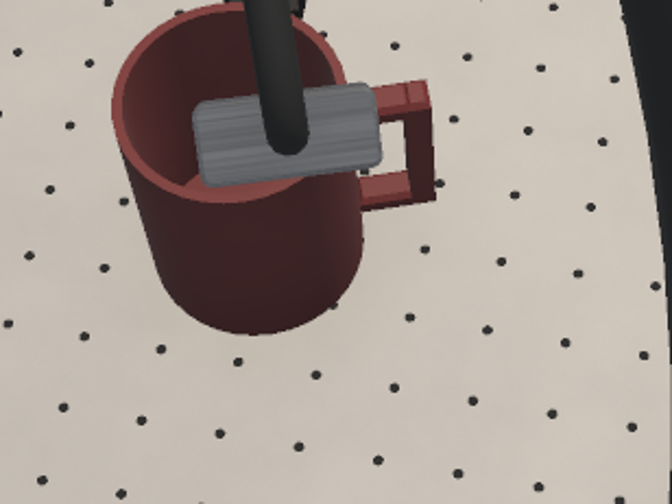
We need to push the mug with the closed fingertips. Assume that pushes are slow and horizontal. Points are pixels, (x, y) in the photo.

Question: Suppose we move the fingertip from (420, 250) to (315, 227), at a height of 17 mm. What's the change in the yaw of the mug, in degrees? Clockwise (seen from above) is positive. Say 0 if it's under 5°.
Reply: 0
